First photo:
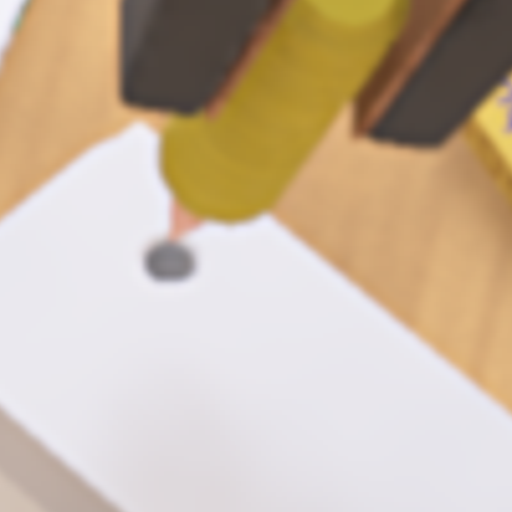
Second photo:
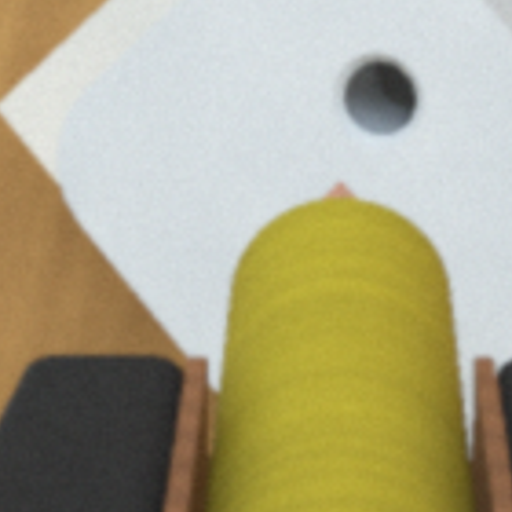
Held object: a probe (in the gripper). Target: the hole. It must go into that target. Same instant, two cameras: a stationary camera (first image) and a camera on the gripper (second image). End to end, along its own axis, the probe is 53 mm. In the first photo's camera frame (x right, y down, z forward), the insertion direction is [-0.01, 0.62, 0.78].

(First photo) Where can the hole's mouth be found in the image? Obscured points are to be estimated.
(169, 259)

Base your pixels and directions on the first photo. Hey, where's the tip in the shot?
(170, 237)

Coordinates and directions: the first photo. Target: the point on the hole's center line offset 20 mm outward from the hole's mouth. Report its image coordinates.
(172, 137)

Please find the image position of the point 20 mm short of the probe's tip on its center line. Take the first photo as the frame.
(233, 146)

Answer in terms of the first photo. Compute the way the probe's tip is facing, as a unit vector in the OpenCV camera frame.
[-0.28, 0.47, 0.84]

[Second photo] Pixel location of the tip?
(340, 186)

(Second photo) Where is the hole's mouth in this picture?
(377, 100)

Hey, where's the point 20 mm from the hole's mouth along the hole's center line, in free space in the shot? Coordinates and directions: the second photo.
(294, 166)

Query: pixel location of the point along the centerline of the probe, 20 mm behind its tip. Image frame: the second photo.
(340, 332)

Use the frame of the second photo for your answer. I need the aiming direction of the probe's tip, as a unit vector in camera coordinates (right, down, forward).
[0.00, -0.19, 0.98]

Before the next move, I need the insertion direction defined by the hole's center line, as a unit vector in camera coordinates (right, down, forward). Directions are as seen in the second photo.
[0.27, -0.03, 0.96]

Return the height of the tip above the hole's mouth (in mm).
9.0

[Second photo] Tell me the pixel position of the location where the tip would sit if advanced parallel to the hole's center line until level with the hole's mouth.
(375, 155)

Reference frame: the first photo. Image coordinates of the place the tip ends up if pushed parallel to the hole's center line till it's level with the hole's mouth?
(169, 291)

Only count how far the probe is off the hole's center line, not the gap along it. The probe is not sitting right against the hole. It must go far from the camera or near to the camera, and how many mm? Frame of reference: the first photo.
Far from the camera, by 3.8 mm.

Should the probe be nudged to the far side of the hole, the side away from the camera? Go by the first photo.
Yes

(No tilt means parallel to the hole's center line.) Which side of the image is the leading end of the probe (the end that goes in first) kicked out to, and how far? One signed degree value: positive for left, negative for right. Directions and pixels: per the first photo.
16°

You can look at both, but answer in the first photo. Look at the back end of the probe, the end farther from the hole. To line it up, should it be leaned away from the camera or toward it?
Away

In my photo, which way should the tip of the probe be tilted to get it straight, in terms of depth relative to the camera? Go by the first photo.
Toward the camera
